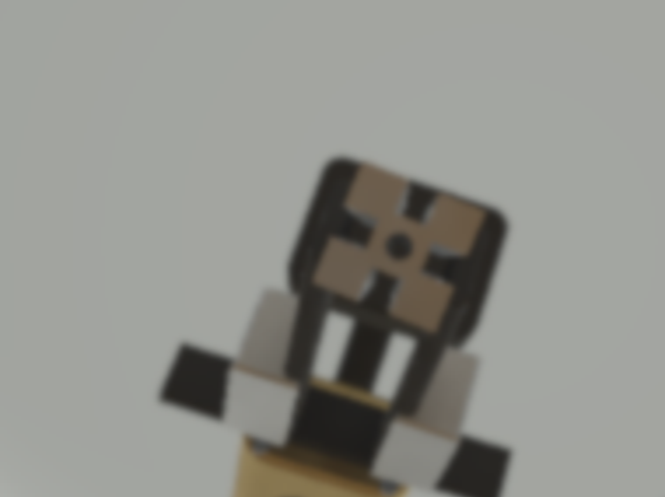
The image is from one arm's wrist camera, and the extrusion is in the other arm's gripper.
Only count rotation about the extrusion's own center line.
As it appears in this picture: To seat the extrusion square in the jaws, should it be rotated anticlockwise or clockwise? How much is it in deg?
4 deg anticlockwise
